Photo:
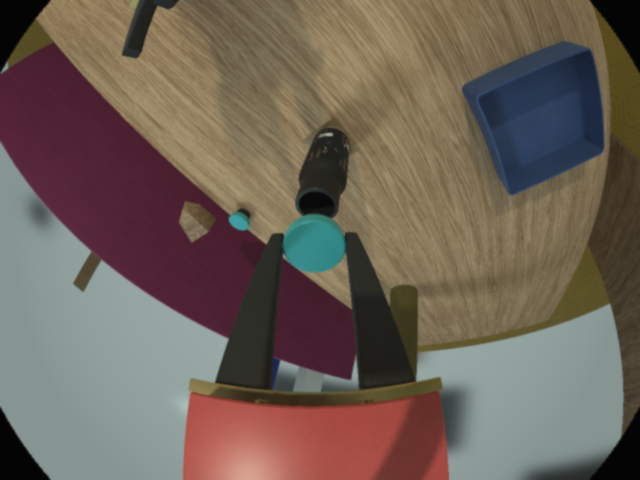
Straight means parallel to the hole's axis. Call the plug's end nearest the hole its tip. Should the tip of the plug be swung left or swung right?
It should be swung right.
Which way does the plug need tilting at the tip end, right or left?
Right
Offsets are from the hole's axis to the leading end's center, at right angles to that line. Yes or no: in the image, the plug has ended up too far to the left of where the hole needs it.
No
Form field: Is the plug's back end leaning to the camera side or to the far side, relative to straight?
The back end leans 17° to the camera side.
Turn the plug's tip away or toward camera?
toward
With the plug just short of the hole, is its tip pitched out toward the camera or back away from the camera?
Back away from the camera
